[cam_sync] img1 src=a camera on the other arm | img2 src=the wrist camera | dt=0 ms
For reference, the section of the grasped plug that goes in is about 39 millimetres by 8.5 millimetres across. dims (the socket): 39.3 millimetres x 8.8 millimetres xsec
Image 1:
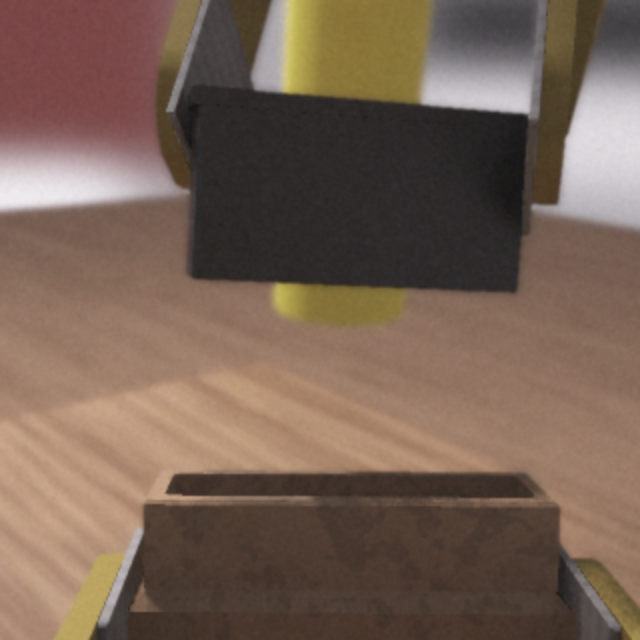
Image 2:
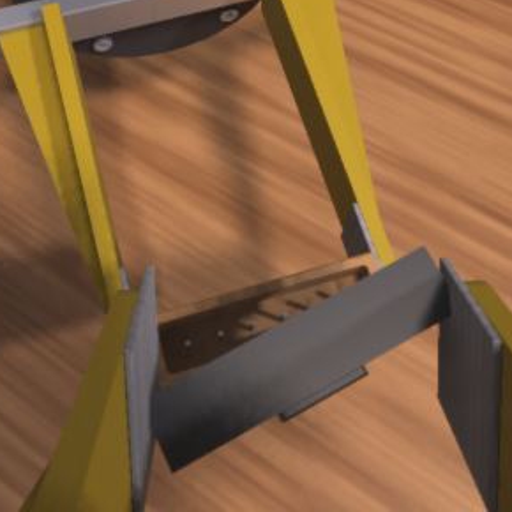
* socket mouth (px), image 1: (347, 485)
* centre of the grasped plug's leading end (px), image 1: (352, 285)
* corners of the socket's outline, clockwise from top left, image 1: (174, 473), (516, 475), (537, 498), (163, 495)
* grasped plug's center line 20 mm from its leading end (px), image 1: (362, 114)
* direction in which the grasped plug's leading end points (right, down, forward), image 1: [-0.05, 1.00, 0.09]
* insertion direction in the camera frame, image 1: [0.00, 1.00, 0.10]
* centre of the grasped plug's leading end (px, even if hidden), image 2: (294, 366)
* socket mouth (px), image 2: (270, 317)
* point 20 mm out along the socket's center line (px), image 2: (279, 297)
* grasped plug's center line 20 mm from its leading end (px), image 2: (303, 354)
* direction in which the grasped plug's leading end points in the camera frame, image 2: [0.02, 0.39, 0.92]
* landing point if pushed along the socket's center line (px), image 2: (282, 378)
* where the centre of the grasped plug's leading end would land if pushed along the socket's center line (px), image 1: (349, 461)

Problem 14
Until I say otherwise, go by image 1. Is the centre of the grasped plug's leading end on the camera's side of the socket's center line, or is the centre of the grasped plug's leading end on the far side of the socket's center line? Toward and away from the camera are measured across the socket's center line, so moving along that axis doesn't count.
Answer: far side

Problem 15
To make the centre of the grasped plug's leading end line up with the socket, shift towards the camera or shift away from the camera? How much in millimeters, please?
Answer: towards, 10.3 mm

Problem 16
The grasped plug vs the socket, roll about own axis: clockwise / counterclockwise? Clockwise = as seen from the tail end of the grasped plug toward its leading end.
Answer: counterclockwise

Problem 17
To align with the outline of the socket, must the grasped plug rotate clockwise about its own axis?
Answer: yes

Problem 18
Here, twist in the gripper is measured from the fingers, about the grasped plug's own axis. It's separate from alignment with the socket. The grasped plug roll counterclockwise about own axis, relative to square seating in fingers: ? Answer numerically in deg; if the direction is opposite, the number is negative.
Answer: +26

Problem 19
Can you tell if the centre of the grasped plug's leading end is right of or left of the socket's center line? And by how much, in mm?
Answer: right, 0.2 mm

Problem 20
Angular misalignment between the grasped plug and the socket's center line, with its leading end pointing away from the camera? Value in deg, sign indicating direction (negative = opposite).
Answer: -1

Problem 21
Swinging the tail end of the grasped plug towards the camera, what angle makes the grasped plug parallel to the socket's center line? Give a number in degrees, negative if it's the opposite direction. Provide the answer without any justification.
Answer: +1
